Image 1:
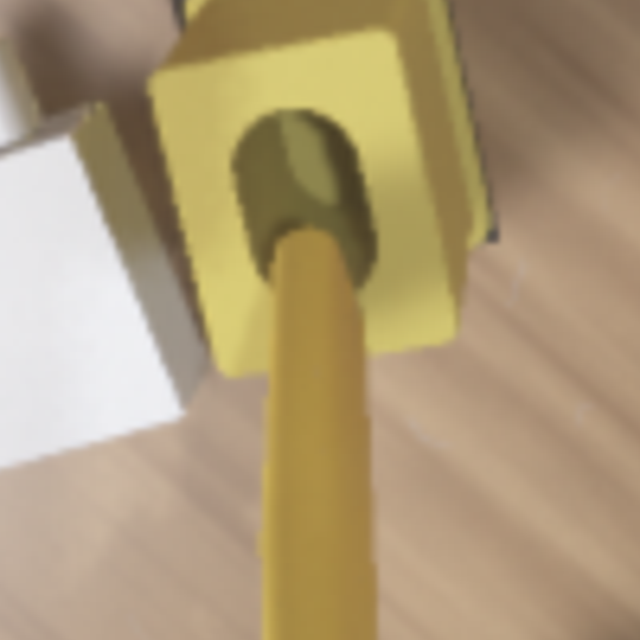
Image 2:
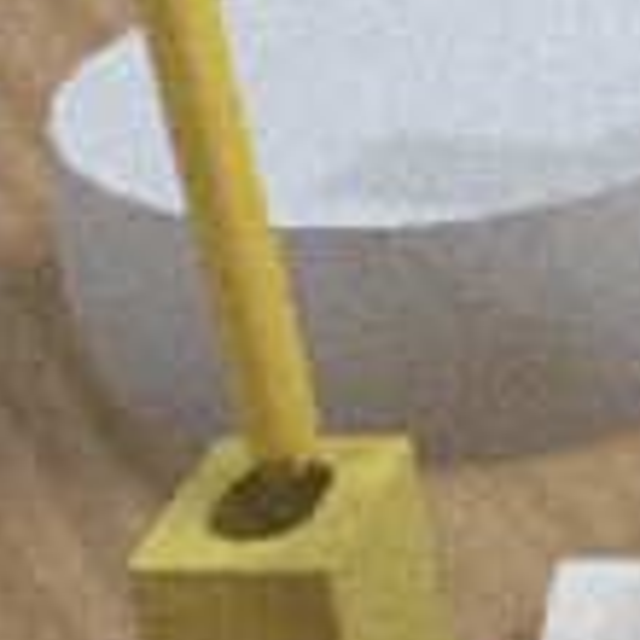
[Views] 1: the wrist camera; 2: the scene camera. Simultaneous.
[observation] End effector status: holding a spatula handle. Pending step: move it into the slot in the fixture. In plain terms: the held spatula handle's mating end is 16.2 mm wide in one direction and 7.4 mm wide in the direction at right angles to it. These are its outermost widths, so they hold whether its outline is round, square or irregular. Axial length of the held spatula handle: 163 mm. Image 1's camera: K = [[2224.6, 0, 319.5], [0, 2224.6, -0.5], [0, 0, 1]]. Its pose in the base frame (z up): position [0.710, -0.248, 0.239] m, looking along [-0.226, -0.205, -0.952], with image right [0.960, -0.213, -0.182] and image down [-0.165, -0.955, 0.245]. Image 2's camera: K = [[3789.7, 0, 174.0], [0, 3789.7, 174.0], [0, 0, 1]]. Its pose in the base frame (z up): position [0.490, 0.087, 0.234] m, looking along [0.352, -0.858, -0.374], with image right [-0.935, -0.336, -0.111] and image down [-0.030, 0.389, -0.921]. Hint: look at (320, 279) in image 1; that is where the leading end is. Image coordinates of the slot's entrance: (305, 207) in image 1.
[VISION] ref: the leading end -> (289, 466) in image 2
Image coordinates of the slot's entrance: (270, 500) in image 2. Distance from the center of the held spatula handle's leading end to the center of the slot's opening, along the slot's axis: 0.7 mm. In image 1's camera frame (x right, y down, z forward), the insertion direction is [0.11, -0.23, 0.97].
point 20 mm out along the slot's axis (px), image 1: (282, 271)
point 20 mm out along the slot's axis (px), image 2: (243, 360)
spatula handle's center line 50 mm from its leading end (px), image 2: (201, 103)
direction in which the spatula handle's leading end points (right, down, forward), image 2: [0.23, 0.95, 0.23]
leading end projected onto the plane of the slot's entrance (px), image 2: (290, 471)
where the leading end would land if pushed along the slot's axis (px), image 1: (320, 277)

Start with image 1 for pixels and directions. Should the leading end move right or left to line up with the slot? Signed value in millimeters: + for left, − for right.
4

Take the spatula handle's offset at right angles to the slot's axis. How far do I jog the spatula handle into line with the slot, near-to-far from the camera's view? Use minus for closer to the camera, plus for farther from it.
-7 mm

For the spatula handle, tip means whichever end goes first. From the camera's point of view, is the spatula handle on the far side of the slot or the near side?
The far side

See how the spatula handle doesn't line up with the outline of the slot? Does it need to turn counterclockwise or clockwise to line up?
clockwise

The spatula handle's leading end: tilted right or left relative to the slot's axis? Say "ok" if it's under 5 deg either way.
left

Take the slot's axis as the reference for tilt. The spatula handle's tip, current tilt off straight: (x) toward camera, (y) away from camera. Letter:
x

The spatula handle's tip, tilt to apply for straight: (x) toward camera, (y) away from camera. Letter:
y

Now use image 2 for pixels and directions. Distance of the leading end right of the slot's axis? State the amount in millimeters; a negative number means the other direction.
3

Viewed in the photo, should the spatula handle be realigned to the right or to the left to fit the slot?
Left
